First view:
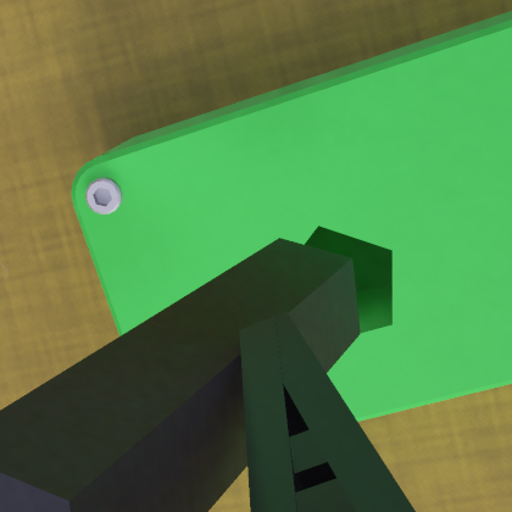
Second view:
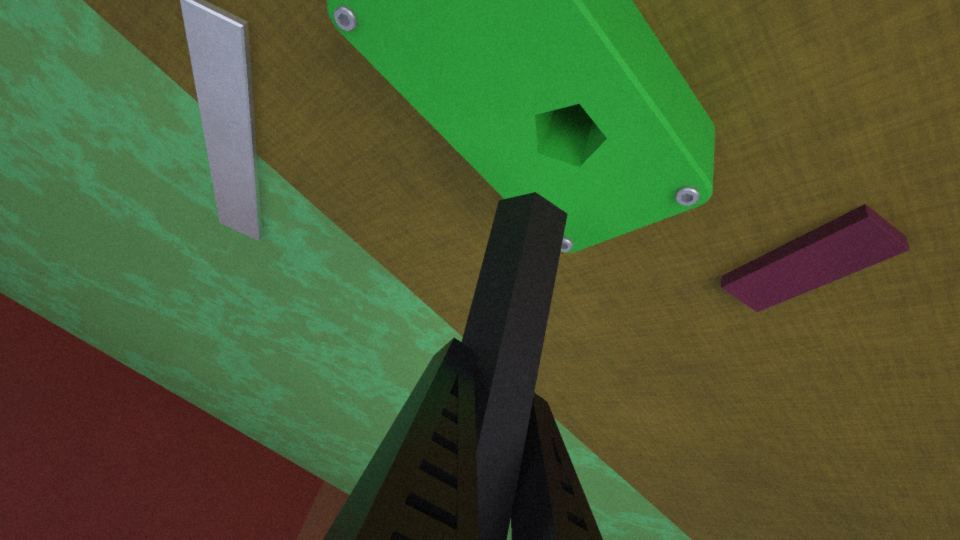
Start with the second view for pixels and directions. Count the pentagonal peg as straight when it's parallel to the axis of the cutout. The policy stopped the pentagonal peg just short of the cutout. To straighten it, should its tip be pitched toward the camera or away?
Its tip should be pitched away from the camera.

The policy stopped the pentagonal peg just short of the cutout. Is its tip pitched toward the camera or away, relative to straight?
Its tip is pitched toward the camera.

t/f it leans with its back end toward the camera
false

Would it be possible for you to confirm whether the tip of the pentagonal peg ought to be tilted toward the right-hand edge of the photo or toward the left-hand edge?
It ought to be tilted toward the right-hand edge.

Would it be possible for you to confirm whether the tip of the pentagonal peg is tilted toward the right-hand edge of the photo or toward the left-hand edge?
It is tilted toward the left-hand edge.

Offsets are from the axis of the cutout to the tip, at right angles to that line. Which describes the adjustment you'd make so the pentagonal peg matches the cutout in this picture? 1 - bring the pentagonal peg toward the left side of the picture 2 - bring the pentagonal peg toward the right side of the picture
2

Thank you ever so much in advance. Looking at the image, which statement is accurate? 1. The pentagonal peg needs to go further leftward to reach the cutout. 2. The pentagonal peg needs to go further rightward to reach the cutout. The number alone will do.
2

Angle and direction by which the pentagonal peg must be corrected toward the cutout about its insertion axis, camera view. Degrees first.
6° clockwise

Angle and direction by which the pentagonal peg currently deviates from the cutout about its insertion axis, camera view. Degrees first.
6° counterclockwise

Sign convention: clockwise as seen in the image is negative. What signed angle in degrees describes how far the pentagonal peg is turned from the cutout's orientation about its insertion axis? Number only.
6

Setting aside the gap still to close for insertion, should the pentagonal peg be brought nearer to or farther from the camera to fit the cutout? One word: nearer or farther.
nearer
